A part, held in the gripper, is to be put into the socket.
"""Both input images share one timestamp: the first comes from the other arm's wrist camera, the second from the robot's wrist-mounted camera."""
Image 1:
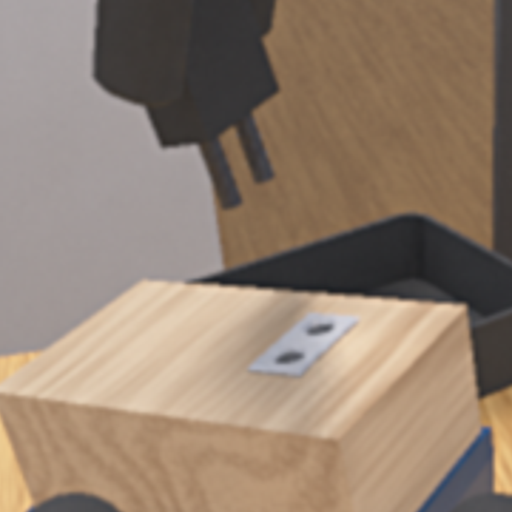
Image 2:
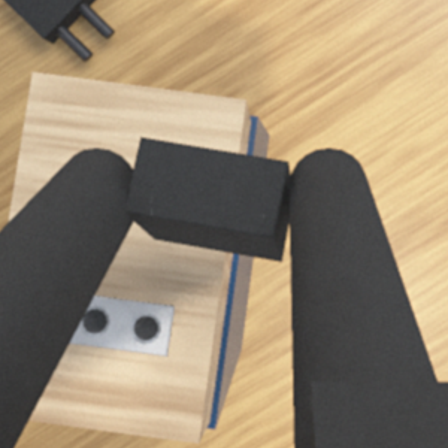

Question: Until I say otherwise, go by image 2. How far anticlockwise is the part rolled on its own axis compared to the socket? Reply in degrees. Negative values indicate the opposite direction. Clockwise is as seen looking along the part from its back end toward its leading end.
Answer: -2.8
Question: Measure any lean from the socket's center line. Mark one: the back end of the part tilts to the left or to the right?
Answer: left
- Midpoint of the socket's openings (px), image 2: (119,324)
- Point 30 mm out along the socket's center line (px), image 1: (272,190)
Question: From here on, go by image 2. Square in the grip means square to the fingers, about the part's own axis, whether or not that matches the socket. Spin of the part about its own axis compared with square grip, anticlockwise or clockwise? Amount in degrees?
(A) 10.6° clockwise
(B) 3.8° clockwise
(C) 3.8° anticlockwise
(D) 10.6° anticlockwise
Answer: A
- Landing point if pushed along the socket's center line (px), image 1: (268,279)
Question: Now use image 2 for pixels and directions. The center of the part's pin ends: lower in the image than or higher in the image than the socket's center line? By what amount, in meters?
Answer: 0.0203 m higher
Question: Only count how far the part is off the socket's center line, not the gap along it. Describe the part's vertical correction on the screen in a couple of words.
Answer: Move it down
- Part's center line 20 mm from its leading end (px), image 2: (221,213)
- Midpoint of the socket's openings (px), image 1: (304,340)
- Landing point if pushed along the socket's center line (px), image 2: (238,237)
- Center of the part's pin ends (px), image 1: (248,191)
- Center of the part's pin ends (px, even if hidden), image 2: (233,232)
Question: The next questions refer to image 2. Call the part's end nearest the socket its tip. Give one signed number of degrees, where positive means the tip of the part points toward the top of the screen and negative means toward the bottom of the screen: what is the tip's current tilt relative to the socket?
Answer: -7.7
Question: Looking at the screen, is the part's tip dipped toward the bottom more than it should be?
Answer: Yes
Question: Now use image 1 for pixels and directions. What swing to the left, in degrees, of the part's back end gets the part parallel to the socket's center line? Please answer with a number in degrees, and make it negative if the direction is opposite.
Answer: -8.1
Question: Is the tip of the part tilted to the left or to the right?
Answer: The tip is tilted to the right.
